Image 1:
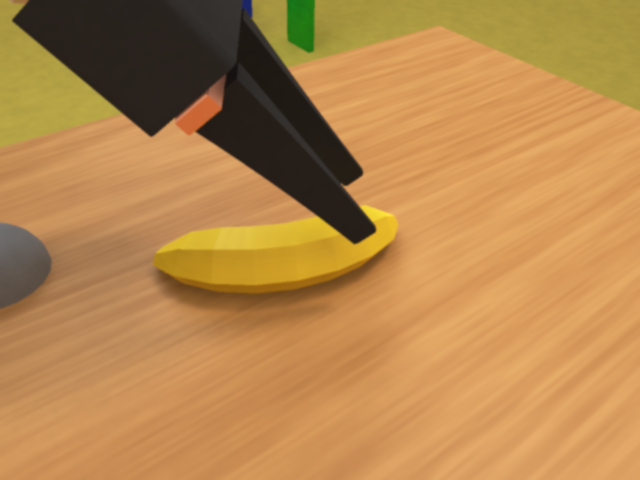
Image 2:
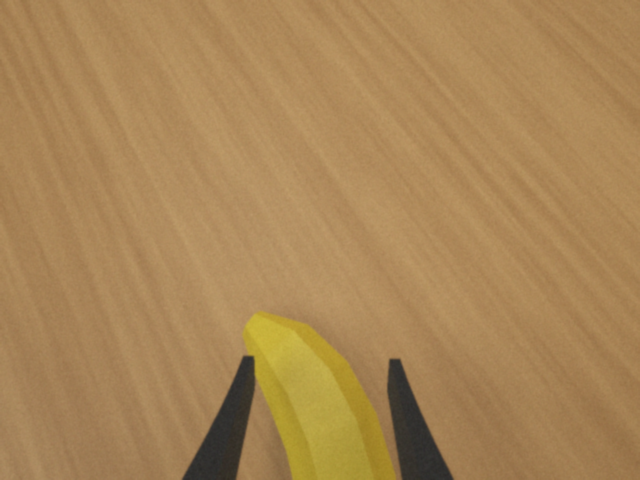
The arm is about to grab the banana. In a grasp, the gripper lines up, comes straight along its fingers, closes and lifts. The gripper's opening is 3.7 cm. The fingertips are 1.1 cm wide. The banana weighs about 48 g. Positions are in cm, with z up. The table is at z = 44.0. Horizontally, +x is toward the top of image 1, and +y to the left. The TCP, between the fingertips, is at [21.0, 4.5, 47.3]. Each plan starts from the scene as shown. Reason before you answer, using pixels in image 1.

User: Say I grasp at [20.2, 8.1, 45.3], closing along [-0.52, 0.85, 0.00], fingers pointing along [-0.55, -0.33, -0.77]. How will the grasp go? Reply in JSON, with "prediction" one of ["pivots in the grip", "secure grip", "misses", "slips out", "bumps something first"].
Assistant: Open fingertips: [235, 268] and [310, 240]
Their height above the table: 1.3 cm
Way in: a finger hits the banana at [218, 228].
Answer: {"prediction": "bumps something first"}

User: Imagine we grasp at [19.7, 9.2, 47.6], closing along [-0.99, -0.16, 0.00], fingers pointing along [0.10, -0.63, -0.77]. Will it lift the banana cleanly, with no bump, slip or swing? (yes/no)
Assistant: Open fingertips: [242, 191] and [247, 249]
Their height above the table: 3.6 cm
Way in: clear.
Between the pads: nothing. They close 0.9 cm short of it.
Answer: no

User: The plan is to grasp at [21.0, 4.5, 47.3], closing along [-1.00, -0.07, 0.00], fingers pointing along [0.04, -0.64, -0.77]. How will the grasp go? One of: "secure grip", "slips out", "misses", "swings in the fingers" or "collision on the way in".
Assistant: Open fingertips: [355, 180] and [366, 234]
Their height above the table: 3.3 cm
Way in: clear.
Between the pads: nothing. They close 0.7 cm short of it.
Answer: misses

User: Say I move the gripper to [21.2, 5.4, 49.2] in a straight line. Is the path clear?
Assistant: Path of the gripper's tip: [360, 206] to [340, 167]
Height above the table: 3.3 cm to 5.2 cm
Nothing is in the way.
Answer: Yes.

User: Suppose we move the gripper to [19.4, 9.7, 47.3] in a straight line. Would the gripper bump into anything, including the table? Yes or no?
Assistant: Path of the gripper's tip: [360, 206] to [231, 227]
Height above the table: 3.3 cm to 3.3 cm
Nothing is in the way.
Answer: No

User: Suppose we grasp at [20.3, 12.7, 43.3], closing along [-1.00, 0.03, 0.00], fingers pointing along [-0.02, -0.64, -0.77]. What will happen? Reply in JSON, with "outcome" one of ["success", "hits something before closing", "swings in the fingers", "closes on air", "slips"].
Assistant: Open fingertips: [167, 311] and [185, 254]
Their height above the table: -0.7 cm
Way in: a finger hits the table at [162, 240].
Answer: {"outcome": "hits something before closing"}
